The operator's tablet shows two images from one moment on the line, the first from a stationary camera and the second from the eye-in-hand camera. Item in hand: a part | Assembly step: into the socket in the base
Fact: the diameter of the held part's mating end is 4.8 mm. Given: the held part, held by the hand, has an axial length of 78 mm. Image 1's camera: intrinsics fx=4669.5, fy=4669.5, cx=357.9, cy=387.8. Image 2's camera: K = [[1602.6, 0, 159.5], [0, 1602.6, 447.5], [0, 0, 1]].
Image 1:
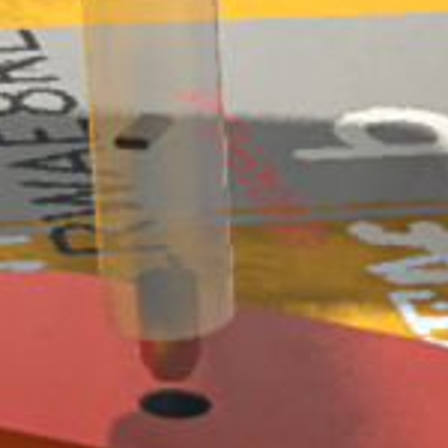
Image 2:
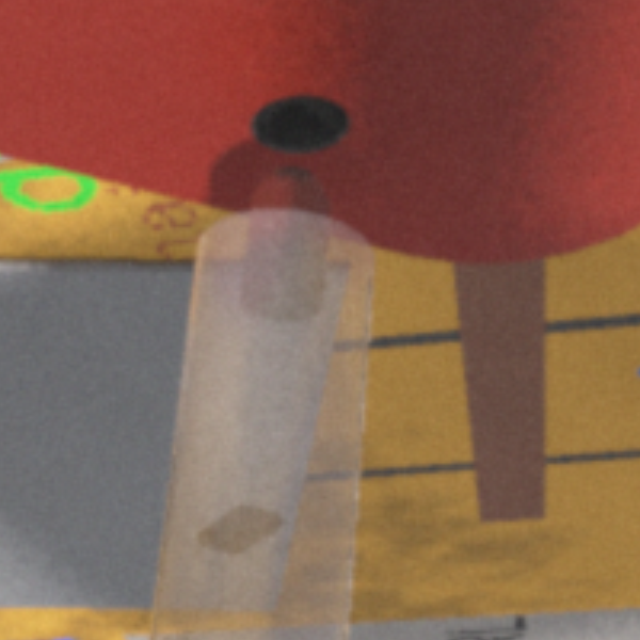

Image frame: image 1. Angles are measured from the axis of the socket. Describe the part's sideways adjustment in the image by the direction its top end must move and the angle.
Right, 6°

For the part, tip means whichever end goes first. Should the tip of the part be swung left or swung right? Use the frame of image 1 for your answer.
It should be swung left.

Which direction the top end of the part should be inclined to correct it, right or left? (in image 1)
It should be inclined to the right.

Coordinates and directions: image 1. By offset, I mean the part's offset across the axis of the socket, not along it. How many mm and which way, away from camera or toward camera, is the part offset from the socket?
1.4 mm toward the camera.
